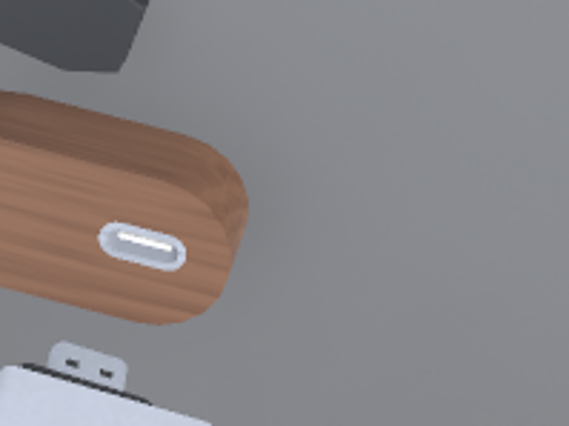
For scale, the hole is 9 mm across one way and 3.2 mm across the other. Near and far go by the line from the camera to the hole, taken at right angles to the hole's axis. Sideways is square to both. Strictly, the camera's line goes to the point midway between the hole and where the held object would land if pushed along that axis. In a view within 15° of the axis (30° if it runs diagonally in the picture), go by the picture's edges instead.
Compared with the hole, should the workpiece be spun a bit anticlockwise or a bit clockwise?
anticlockwise

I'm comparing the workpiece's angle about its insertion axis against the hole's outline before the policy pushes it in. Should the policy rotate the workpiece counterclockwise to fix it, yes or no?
Yes.

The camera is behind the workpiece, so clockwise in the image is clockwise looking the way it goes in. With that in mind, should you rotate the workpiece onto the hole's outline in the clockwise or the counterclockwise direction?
Rotate it in the counterclockwise direction.

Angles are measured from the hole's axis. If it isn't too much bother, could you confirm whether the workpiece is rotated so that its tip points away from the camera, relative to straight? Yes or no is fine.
Yes

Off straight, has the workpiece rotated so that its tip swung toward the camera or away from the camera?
Away from the camera

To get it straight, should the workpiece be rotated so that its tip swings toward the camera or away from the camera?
Toward the camera

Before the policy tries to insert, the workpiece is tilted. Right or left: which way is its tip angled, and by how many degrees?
Left, 7.4 degrees
